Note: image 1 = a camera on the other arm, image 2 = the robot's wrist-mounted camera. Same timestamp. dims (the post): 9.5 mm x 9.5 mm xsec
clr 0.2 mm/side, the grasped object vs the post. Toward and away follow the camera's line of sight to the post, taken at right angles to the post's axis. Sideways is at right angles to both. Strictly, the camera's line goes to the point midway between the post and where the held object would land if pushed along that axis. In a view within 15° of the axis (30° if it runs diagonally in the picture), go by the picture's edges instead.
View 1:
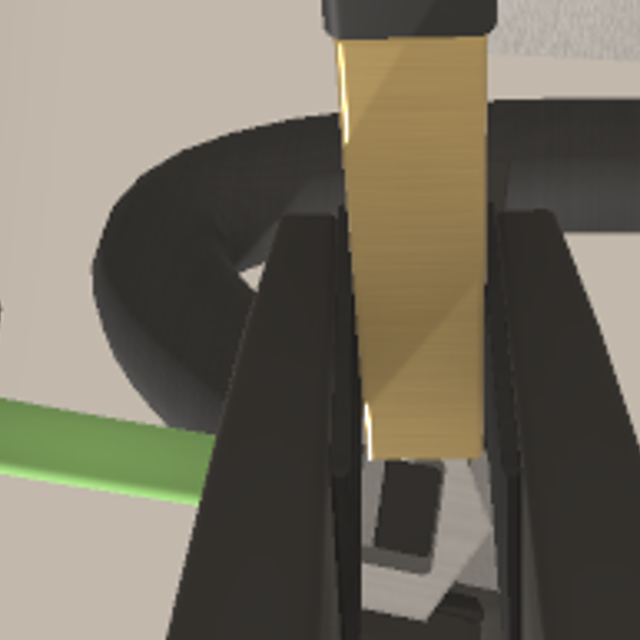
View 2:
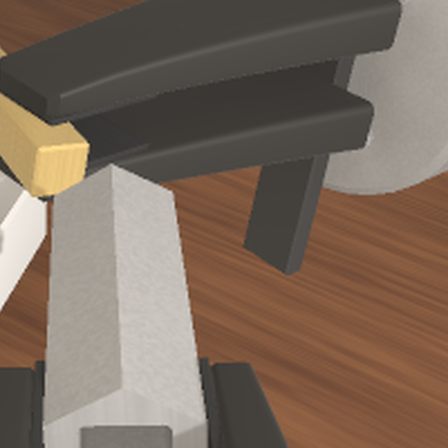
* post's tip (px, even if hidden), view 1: (423, 407)
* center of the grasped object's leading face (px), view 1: (386, 507)
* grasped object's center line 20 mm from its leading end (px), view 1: (390, 506)
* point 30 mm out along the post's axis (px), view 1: (428, 570)
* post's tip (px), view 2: (61, 171)
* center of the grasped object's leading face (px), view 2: (114, 222)
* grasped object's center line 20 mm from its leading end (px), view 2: (118, 305)
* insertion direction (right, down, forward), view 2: [-0.37, -0.40, 0.84]
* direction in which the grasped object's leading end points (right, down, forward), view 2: [0.07, -0.39, 0.92]
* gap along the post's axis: 21 mm
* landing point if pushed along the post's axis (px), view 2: (55, 152)
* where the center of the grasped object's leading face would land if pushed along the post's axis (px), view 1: (378, 389)

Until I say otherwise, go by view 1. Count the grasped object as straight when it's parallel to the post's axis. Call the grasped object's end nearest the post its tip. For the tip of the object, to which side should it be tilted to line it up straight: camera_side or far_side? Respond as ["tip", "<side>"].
["tip", "far_side"]

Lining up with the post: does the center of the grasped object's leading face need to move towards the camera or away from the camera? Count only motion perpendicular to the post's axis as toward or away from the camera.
towards

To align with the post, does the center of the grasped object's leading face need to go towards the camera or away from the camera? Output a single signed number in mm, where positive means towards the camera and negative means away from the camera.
2

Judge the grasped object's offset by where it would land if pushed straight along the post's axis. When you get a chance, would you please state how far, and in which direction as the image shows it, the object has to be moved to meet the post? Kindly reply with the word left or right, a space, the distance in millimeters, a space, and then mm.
right 4 mm

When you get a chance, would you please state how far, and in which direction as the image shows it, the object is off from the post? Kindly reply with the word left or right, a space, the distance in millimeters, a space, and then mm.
left 4 mm

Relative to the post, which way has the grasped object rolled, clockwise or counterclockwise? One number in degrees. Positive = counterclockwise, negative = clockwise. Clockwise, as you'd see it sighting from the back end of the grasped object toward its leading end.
11

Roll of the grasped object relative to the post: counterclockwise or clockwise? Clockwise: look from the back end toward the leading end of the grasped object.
counterclockwise

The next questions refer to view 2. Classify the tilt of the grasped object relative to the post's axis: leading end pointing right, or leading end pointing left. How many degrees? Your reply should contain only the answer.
19° right

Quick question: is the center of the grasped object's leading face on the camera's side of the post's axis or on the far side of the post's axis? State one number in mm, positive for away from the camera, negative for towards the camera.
-4

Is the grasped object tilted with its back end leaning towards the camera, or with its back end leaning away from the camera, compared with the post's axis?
towards

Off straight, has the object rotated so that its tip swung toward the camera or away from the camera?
Away from the camera
